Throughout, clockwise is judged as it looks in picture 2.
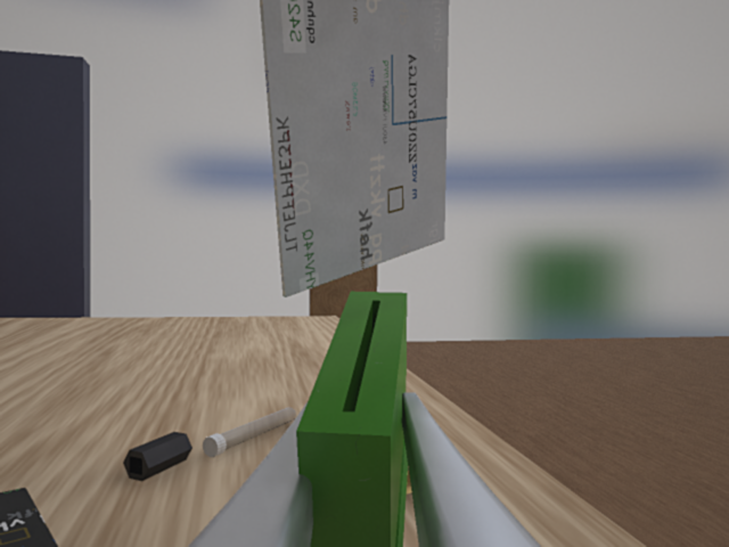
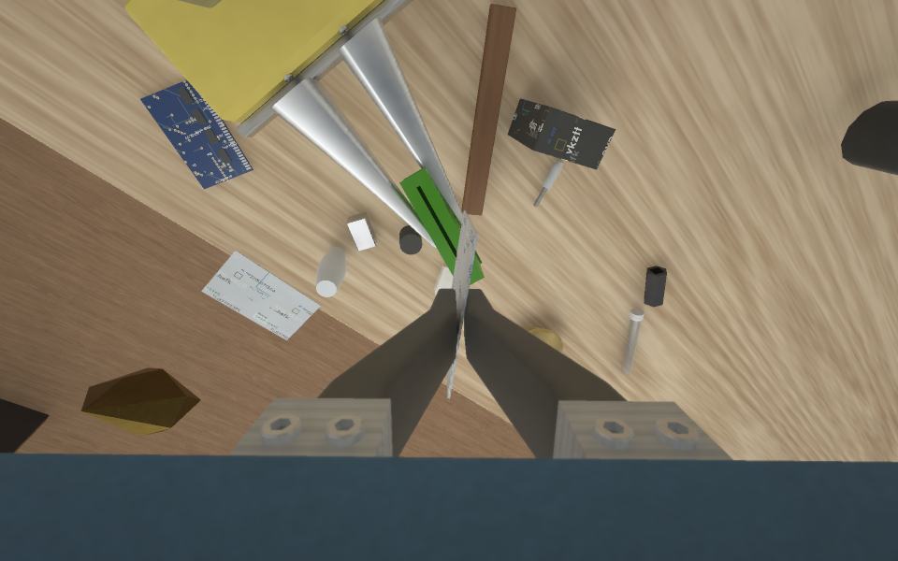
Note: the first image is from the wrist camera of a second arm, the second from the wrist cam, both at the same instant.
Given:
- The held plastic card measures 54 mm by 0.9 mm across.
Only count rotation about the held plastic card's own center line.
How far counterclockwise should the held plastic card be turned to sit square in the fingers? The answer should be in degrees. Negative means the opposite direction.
8
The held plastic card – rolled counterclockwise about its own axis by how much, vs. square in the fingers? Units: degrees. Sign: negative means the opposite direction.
-8
